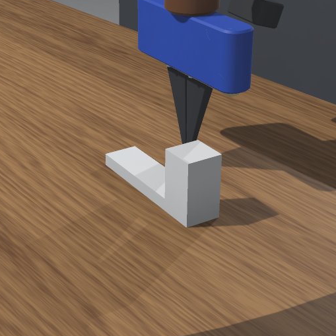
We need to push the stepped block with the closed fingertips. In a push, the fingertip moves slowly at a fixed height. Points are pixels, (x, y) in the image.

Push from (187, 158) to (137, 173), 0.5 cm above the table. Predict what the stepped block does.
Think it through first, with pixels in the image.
In the image, it goes mostly left.
The center of mass is at (174, 180). Projected to the push's height, it's at (174, 196).
The push's line passes above the center of mass.
Pushing left, above the center of mass, turns it counterclockwise.
Answer: It slides, and turns counterclockwise by about 20° (seen from above).
